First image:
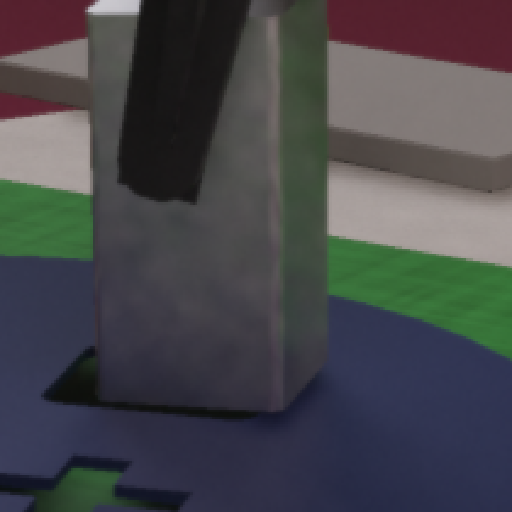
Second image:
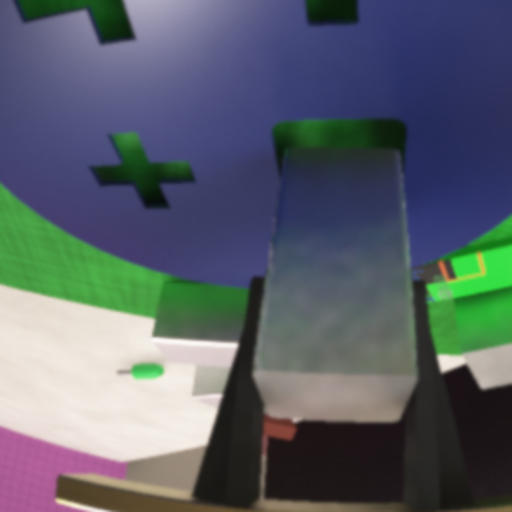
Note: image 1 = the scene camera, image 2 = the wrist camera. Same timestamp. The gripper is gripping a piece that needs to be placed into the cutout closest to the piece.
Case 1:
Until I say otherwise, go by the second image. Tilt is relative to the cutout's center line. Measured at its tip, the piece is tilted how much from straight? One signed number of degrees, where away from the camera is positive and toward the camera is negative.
+3°
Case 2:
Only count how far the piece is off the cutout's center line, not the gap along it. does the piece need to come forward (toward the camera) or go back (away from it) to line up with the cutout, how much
forward, 6.8 mm
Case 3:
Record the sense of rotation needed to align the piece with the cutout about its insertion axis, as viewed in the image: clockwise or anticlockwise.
anticlockwise
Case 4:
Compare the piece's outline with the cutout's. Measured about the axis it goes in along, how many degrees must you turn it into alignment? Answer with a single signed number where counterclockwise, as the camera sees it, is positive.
+3 degrees
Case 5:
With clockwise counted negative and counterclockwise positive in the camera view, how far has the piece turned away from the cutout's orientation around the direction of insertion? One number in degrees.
-3°
